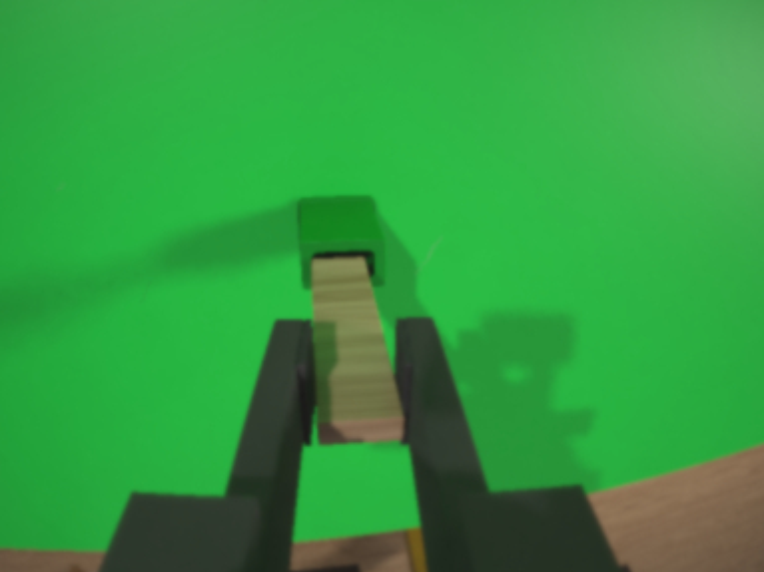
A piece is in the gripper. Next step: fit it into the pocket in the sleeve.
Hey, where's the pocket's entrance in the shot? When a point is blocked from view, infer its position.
[343, 265]

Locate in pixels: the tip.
[338, 266]

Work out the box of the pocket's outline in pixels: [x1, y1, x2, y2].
[310, 249, 375, 280]

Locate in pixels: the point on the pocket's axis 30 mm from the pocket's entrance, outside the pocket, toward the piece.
[350, 304]

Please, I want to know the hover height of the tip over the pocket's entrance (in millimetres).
1.1

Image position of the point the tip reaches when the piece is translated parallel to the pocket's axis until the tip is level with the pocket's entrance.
[337, 265]

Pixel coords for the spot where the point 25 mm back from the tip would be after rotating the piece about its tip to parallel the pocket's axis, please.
[342, 299]

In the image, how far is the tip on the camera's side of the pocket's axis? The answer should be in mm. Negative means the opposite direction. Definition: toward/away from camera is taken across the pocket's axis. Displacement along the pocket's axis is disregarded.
0.2

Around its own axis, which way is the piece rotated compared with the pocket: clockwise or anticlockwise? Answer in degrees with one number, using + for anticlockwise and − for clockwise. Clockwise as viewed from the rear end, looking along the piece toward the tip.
0.0

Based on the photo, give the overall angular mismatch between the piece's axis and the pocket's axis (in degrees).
0.1
